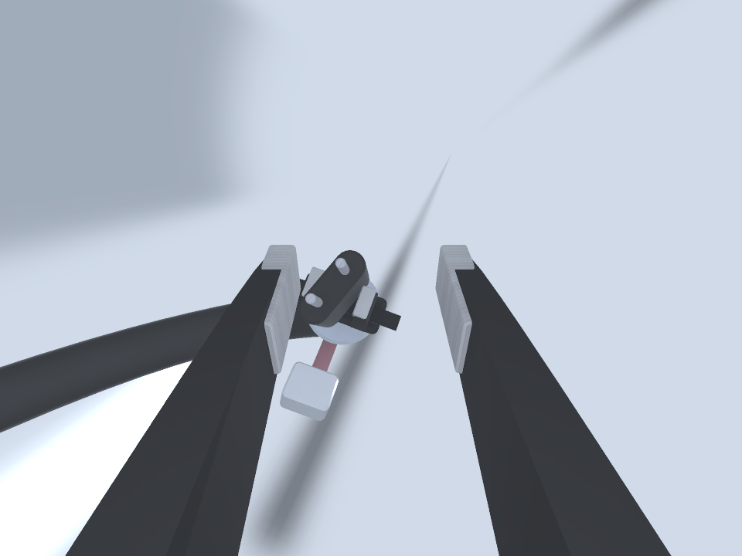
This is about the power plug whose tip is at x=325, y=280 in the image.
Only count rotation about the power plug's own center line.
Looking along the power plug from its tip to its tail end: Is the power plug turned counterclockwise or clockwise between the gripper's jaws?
clockwise

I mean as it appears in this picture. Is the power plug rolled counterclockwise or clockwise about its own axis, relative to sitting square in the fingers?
clockwise

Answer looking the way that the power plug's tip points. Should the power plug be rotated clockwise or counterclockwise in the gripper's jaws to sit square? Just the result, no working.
clockwise
